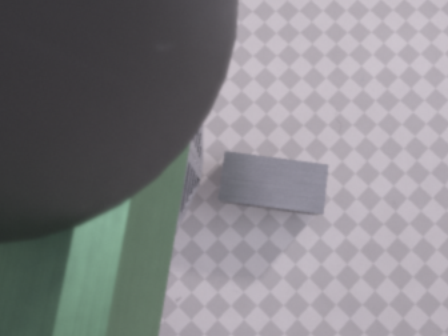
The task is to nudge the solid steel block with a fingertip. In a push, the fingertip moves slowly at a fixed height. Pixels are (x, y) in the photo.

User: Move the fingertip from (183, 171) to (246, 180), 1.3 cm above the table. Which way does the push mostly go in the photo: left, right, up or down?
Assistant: right

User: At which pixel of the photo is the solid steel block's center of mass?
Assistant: (271, 184)

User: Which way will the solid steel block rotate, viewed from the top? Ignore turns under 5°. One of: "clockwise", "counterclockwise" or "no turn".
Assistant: no turn
